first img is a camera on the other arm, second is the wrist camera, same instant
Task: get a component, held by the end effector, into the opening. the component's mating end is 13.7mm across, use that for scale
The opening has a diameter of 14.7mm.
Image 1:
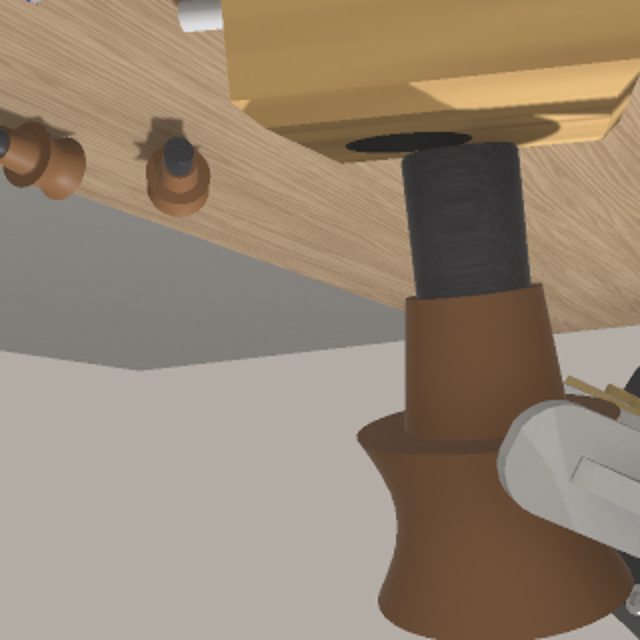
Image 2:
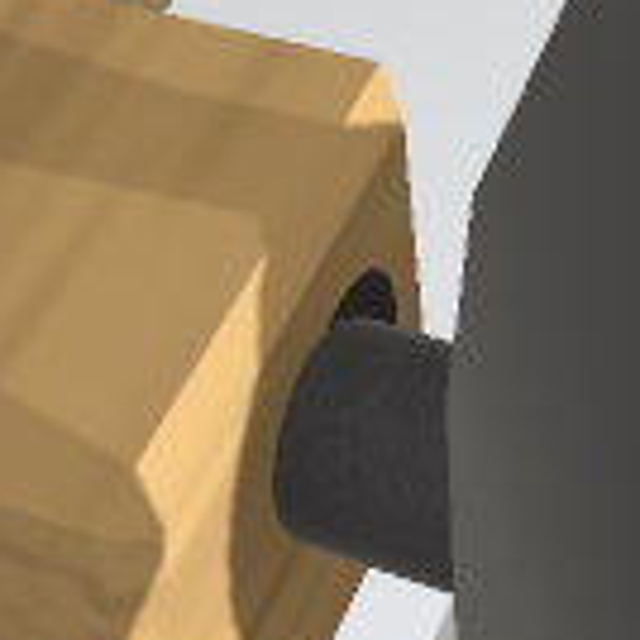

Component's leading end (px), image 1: (458, 150)
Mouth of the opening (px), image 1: (408, 143)
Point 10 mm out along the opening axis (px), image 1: (415, 231)
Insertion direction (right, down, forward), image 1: [-0.07, -0.99, -0.13]
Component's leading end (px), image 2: (325, 427)
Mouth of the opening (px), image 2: (349, 384)
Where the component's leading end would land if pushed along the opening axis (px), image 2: (309, 422)
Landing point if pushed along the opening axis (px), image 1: (458, 141)
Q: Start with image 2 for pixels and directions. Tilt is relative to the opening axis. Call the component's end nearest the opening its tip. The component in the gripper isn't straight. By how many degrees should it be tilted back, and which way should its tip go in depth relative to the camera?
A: 3.4°, tip toward the camera
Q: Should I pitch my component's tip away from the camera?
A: No.
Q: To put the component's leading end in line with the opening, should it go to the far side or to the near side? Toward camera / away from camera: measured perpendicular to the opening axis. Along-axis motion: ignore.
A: Far side
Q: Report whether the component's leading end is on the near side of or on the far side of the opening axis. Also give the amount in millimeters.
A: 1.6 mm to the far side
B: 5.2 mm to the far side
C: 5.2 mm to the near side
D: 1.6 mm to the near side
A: C
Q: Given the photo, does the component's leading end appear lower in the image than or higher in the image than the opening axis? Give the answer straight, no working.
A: Lower
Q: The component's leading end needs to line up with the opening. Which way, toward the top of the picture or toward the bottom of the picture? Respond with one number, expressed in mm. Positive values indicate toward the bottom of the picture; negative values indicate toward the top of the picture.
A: -2.9
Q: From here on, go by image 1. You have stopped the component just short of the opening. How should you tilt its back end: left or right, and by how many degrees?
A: Left, 2.4°
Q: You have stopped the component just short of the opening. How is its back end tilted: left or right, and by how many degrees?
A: Right, 2.4°
